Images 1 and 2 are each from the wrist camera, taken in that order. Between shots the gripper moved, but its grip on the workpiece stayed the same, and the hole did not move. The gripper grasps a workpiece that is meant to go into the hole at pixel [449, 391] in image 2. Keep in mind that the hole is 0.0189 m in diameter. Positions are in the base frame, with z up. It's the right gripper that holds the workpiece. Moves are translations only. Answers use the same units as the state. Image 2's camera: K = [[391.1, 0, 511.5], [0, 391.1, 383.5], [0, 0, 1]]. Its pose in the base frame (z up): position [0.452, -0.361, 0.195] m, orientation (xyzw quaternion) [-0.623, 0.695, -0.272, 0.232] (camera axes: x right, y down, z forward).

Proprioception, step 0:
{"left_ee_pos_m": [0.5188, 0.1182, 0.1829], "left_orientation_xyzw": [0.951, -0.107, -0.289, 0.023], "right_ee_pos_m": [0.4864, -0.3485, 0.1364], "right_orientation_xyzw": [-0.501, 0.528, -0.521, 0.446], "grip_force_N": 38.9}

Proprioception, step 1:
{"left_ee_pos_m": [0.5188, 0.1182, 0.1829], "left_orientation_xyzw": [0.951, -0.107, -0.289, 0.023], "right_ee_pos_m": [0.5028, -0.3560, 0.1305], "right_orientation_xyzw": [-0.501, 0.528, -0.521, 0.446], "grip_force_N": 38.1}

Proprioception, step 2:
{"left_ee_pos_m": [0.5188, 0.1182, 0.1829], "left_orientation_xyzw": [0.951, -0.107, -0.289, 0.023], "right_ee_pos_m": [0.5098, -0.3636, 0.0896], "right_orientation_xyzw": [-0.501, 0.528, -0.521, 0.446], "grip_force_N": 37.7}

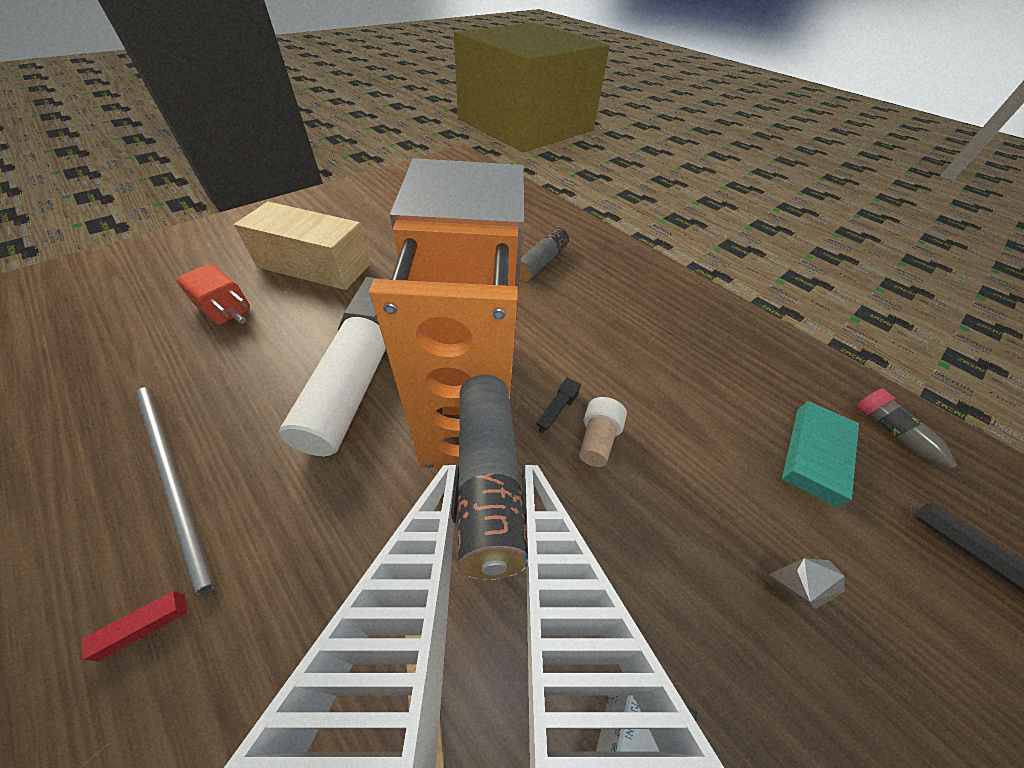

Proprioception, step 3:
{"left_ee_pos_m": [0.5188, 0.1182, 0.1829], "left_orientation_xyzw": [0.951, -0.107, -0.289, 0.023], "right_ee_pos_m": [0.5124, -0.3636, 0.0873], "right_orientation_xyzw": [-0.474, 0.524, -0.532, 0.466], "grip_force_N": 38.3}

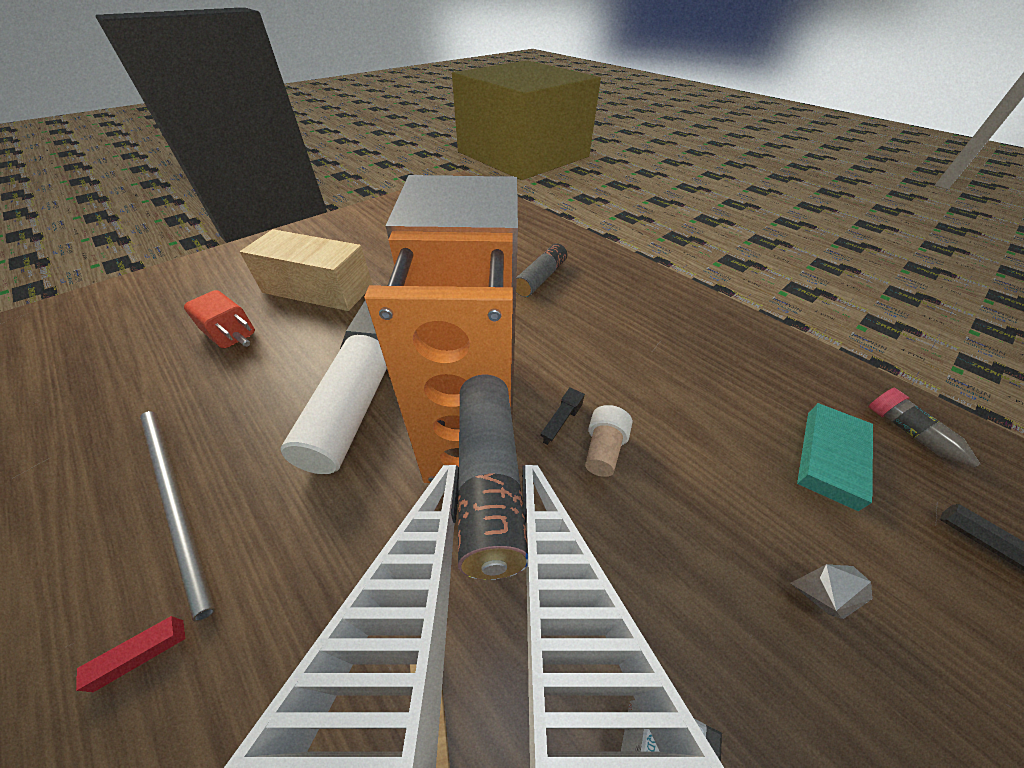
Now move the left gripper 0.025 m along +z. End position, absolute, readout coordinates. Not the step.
[0.5188, 0.1182, 0.2079]
